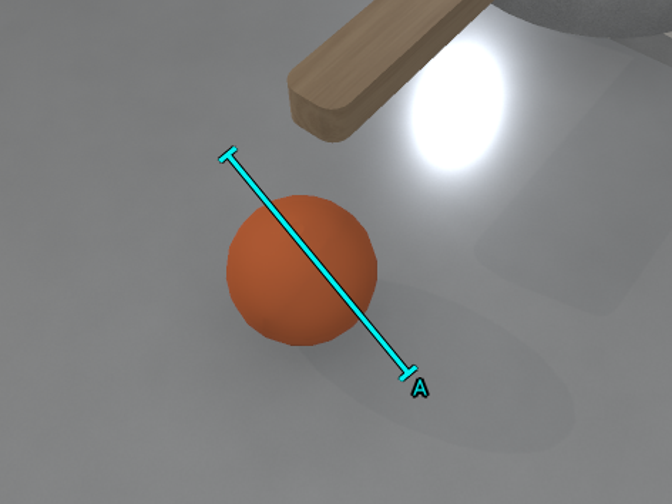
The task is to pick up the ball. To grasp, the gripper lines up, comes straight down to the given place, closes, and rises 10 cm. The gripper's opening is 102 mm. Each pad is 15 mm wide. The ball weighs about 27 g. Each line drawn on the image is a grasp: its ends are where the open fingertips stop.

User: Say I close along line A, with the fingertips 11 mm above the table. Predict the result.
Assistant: It's held firmly, and lifts cleanly.
